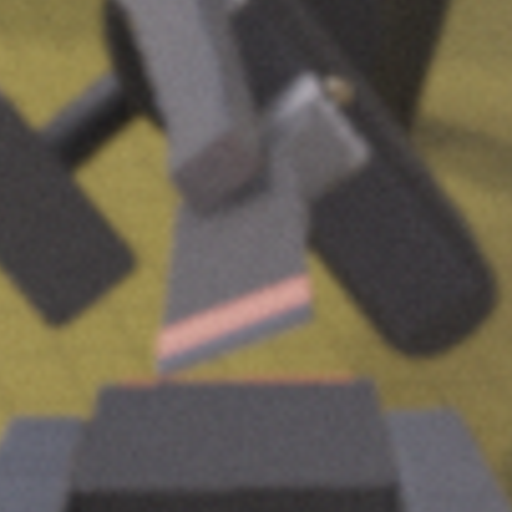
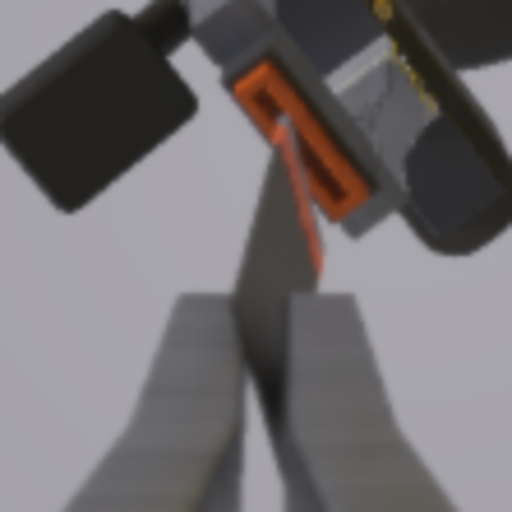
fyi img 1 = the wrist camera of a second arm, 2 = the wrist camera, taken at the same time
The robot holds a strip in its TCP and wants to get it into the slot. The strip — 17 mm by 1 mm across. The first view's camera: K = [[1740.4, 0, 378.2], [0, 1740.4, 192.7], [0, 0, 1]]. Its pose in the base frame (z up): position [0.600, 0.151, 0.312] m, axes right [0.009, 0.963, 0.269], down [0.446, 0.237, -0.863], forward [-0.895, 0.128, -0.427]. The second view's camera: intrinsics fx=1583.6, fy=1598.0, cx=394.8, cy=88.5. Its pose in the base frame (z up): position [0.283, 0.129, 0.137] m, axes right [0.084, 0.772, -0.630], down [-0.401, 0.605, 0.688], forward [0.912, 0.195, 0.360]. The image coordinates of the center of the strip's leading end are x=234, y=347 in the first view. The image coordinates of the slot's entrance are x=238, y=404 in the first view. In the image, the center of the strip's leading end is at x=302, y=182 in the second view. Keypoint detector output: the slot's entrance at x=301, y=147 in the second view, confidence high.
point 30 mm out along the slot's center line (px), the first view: x=239, y=309
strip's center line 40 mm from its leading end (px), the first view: x=236, y=214
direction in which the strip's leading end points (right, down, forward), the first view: [0.07, 0.33, -0.94]
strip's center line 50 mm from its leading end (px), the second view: x=262, y=379
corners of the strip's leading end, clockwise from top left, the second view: x=279, y=115, x=288, y=113, x=325, y=247, x=316, y=249
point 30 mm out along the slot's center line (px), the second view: x=305, y=218
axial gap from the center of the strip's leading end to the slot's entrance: 17.6 mm
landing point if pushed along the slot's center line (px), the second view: x=301, y=143
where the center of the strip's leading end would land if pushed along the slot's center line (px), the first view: x=233, y=406

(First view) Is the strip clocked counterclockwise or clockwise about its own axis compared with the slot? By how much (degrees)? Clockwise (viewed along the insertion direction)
clockwise, 22 degrees

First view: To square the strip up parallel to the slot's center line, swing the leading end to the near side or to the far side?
near side

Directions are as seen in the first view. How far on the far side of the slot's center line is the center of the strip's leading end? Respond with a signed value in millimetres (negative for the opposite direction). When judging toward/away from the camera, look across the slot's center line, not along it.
+0.2

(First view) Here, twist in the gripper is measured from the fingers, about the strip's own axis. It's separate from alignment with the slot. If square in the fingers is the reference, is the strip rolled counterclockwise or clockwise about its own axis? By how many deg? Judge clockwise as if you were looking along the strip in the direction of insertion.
counterclockwise, 15 degrees
